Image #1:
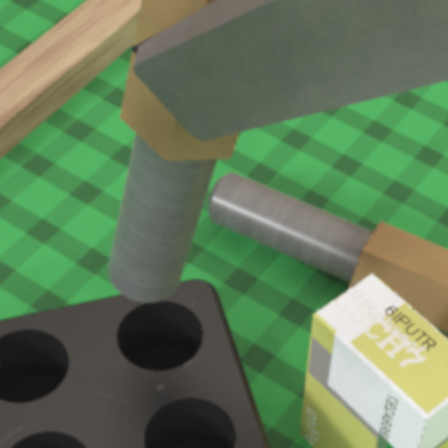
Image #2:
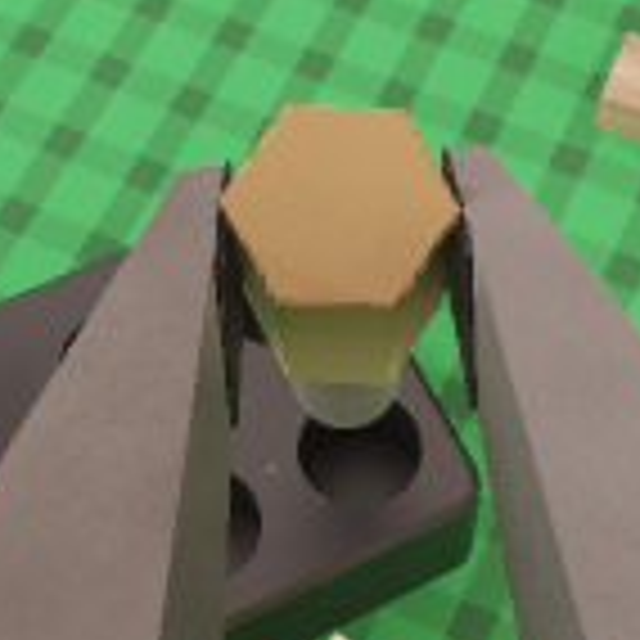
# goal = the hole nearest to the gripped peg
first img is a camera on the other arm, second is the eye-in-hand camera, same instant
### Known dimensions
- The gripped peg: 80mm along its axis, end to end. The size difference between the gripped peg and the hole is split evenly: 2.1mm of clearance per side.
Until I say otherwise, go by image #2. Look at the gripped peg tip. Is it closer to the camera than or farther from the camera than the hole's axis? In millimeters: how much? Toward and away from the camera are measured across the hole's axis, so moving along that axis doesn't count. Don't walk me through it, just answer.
farther, 2.1 mm
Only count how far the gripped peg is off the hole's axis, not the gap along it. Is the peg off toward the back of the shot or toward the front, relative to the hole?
Toward the back
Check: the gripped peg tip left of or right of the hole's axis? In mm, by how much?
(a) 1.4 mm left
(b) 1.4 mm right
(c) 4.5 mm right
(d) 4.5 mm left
a
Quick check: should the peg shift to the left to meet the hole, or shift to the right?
It should shift to the right.
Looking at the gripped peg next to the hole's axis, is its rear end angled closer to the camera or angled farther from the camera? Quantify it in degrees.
closer, 13 degrees
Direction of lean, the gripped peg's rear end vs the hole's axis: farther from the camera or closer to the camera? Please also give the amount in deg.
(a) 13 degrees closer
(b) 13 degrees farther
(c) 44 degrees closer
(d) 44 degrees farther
a
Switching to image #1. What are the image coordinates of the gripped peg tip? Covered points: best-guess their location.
(142, 278)
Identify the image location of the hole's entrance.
(160, 335)
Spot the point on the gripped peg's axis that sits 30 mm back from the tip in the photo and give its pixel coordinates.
(168, 178)
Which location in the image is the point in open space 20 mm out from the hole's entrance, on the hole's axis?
(154, 277)
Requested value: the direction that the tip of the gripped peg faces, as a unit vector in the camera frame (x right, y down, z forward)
[-0.28, 0.54, 0.79]
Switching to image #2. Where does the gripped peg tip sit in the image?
(346, 378)
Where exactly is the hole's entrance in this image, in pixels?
(360, 448)
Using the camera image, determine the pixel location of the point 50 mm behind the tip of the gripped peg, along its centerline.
(343, 287)
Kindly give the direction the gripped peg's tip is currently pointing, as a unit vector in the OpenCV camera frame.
[-0.03, 0.28, 0.96]
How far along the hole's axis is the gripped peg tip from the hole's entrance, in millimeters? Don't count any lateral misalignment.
21.0 mm
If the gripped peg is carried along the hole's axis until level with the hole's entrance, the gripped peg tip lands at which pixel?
(349, 435)
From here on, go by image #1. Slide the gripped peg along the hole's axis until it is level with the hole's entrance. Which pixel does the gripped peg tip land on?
(149, 339)
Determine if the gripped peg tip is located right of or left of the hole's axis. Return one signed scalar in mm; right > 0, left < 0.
-2.4
